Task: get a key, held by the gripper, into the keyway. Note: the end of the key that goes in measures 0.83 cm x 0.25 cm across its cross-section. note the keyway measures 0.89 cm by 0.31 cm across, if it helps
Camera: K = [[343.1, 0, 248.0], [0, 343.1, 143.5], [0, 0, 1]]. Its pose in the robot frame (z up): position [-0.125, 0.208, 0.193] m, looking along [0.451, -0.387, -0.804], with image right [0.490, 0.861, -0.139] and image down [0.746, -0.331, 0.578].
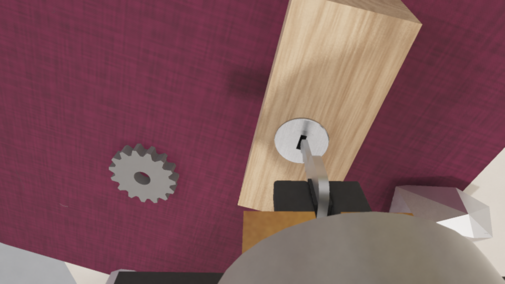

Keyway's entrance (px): (301,142)
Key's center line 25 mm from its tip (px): (310,173)
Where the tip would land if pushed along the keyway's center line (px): (303,142)

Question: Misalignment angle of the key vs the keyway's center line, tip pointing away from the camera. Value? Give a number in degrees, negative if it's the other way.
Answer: +6

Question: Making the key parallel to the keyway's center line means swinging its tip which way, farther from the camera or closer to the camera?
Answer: Closer

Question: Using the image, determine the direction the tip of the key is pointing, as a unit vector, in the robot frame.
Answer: [0.04, -0.17, -0.99]

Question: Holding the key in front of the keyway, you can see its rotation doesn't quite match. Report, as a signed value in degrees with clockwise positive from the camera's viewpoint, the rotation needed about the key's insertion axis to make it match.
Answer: +12 degrees

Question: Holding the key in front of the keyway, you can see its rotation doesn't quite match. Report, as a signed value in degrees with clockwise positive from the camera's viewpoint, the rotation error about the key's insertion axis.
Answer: -12 degrees

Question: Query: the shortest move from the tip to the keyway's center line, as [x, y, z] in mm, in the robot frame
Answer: [-0.4, -0.8, 0.0]

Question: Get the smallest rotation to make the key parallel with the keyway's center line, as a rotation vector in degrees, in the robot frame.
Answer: [10, 2, 0]

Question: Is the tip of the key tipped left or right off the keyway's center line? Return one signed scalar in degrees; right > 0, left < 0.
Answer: -8

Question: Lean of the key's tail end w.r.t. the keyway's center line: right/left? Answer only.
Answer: Right
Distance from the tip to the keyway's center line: 0.9 mm
